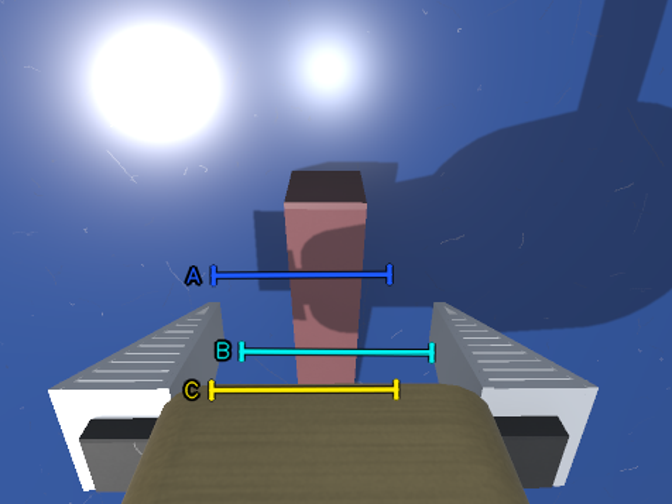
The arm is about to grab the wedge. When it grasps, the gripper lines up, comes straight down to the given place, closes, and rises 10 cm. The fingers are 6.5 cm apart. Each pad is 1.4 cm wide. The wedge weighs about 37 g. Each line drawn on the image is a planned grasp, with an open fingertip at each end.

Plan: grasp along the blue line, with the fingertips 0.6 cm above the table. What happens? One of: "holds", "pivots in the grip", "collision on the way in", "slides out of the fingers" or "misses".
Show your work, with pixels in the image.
Open fingertips: (213, 275) and (389, 274)
Way in: clear.
The fingers overlap it by 1.6 cm from their tips.
Width at the pads: 2.3 cm
Once gripped, the pads press on it head-on.
Weight: about 37 g
Center of mass: (326, 281), 0.0 cm horizontally from the middle of where it's gripped
The pads can hold that.
Answer: holds
